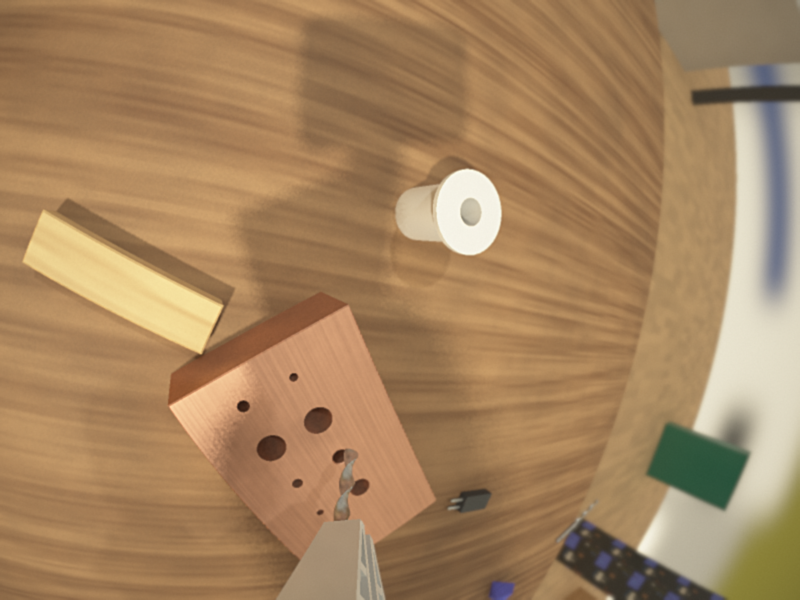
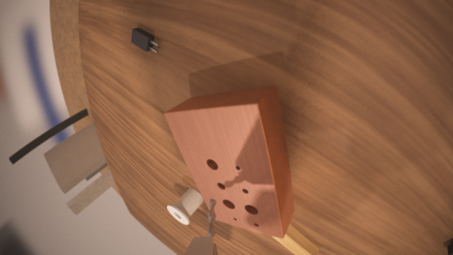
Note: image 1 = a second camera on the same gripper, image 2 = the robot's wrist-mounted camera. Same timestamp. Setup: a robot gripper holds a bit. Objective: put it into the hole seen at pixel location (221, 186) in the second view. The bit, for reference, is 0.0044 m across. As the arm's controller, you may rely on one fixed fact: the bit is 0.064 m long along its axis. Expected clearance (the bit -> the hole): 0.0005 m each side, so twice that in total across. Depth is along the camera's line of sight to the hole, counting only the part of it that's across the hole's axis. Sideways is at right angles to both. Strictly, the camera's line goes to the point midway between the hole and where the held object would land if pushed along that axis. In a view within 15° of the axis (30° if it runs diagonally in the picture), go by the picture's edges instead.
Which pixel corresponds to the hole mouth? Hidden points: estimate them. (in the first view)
(340, 457)
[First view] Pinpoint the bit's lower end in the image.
(351, 451)
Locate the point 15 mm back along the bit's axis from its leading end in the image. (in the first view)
(345, 488)
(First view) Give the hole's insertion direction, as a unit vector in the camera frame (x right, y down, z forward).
[-0.49, -0.17, 0.86]
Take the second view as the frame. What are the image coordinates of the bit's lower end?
(212, 200)
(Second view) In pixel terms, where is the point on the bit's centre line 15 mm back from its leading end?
(212, 219)
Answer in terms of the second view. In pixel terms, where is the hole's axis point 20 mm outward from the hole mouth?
(202, 210)
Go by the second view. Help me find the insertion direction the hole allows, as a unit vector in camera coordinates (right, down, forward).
[0.51, -0.47, 0.72]
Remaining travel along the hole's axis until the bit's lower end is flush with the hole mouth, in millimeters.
7.6 mm
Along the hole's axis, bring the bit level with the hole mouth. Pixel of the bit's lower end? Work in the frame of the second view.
(219, 191)
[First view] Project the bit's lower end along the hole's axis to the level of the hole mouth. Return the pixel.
(342, 439)
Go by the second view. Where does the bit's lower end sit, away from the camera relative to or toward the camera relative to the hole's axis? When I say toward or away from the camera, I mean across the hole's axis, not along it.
Away
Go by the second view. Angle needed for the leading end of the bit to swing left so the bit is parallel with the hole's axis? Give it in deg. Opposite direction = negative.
-24
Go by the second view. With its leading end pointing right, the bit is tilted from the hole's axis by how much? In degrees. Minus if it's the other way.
-24
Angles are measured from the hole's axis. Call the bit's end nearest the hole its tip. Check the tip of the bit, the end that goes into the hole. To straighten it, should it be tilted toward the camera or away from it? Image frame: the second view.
Toward the camera
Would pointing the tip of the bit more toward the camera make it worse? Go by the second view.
No
